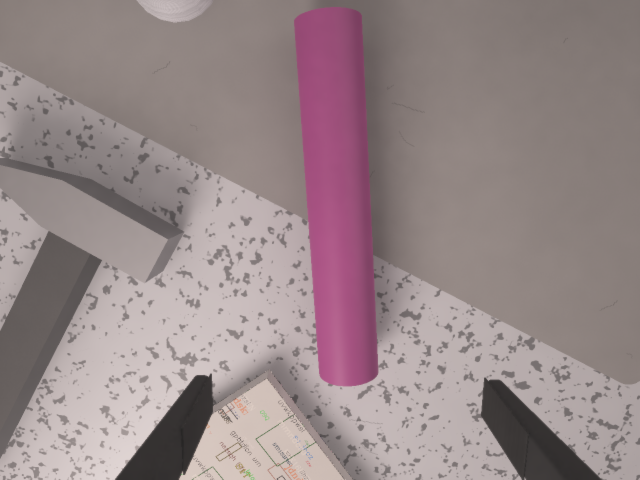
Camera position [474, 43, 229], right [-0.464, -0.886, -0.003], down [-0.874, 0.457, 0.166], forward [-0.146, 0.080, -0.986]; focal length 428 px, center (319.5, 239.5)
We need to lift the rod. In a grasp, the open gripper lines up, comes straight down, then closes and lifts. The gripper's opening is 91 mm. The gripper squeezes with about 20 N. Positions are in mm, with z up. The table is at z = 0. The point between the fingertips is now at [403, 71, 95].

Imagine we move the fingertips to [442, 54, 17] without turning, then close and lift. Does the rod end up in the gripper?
Yes.

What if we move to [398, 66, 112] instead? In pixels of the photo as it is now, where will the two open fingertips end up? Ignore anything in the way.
[220, 427] and [524, 431]

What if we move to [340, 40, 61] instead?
[367, 440] and [577, 444]

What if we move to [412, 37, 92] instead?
[288, 321] and [559, 325]

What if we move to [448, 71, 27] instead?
[202, 242] and [391, 245]
